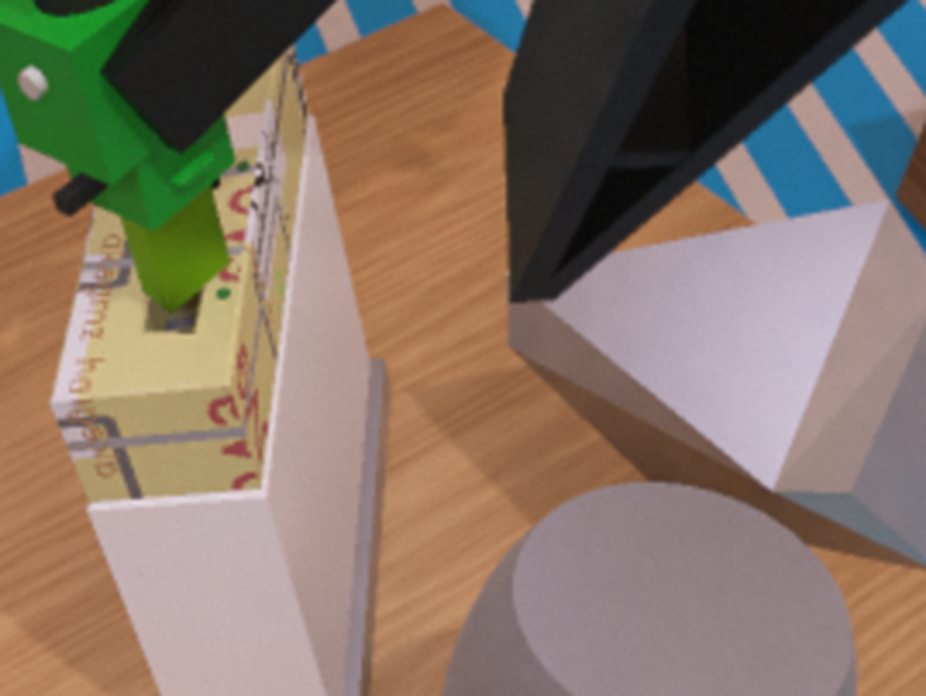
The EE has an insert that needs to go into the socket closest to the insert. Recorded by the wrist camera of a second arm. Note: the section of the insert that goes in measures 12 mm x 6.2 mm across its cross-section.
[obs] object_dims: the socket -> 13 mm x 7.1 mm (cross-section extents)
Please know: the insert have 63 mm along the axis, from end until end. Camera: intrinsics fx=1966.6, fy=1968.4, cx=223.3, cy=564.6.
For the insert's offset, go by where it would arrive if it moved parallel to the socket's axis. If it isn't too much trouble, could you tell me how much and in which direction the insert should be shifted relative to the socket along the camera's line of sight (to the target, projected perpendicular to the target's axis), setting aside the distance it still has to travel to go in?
2.0 mm toward the camera
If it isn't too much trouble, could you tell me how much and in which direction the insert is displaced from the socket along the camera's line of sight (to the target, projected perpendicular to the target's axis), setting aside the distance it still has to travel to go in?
2.0 mm away from the camera
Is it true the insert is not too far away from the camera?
No
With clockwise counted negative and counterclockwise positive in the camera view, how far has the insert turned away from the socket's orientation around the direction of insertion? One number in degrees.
-37°
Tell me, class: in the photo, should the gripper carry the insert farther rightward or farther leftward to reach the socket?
It should carry it farther leftward.
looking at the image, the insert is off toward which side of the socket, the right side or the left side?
the right side
